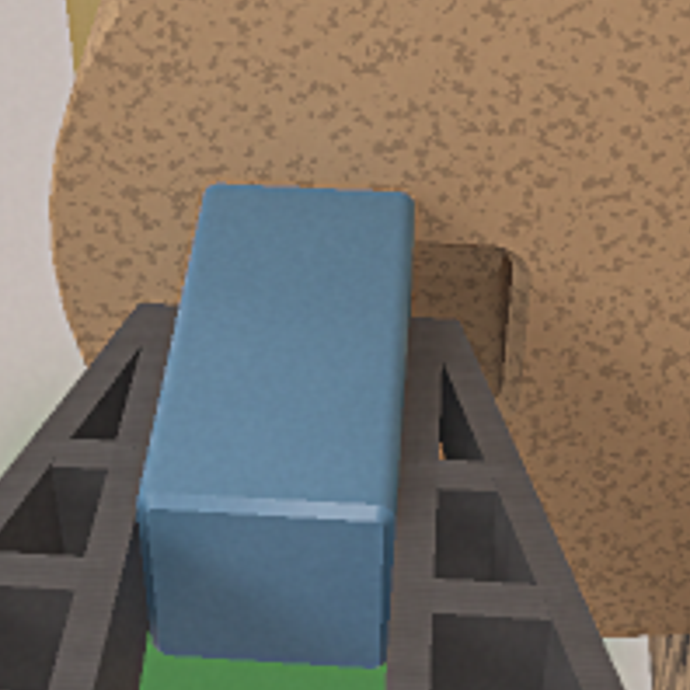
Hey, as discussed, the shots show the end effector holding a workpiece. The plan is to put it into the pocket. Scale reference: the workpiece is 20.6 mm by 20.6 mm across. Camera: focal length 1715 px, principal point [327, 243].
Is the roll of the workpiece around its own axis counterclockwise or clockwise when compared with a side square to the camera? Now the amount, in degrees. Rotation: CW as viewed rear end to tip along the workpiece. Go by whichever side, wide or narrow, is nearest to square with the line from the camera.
6° counterclockwise
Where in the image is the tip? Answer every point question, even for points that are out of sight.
[310, 263]
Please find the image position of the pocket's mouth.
[398, 336]
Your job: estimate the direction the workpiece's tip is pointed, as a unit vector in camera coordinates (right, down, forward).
[0.08, -0.64, 0.77]
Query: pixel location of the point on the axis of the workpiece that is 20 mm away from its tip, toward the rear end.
[291, 404]
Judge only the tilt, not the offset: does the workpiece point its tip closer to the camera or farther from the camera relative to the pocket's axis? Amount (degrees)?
1° farther
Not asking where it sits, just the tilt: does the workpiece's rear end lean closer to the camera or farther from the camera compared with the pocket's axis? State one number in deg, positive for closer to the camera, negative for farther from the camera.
1
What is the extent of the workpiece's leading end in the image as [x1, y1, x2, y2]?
[213, 184, 406, 336]
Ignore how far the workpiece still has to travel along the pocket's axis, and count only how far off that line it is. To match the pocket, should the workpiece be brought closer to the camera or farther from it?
Farther
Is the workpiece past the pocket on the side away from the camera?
No
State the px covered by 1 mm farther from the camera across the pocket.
6.9
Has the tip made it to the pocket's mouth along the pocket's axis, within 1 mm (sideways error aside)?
yes
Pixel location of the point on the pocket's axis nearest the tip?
[398, 339]
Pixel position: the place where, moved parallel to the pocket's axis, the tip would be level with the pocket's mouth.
[310, 261]
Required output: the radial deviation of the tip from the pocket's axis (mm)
13.4
